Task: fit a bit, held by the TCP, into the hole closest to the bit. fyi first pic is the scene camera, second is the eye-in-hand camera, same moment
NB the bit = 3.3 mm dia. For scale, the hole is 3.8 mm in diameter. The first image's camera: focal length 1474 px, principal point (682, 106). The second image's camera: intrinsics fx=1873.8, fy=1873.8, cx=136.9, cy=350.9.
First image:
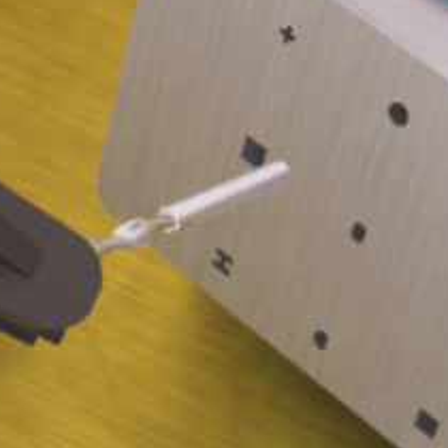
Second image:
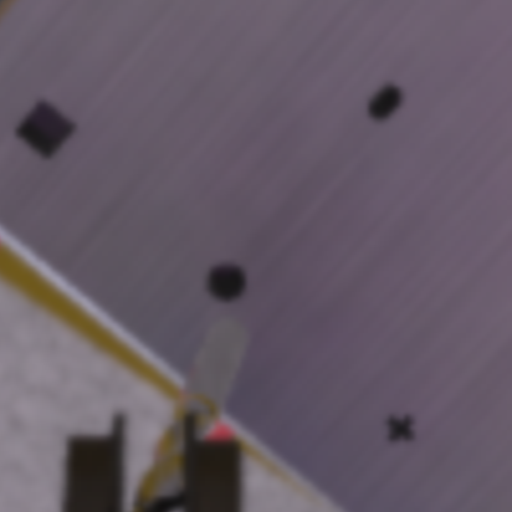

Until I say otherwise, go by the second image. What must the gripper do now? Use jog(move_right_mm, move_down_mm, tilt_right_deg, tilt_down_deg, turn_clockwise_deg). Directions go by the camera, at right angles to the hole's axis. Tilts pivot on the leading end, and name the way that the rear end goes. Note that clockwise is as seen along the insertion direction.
jog(0.6, 0.9, 8, -1, 0)
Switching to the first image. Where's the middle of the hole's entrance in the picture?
(398, 114)
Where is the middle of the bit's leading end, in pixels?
(280, 172)
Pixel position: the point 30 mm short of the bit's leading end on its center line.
(115, 243)
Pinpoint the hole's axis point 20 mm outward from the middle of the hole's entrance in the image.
(301, 154)
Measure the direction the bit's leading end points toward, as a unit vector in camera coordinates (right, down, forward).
[0.37, -0.22, 0.90]
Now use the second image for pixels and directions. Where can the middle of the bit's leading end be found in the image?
(228, 336)
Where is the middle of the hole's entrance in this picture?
(226, 282)
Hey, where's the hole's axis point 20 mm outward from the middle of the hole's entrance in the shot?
(233, 333)
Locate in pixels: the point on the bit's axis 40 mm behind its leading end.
(157, 507)
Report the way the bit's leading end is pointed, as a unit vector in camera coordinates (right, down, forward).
[0.15, -0.27, 0.95]
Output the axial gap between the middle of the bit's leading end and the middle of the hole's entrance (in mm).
24.9 mm
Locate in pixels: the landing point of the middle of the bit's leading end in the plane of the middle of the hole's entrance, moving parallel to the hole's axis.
(220, 272)
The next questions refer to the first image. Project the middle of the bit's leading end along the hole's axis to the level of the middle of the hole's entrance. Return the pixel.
(403, 120)
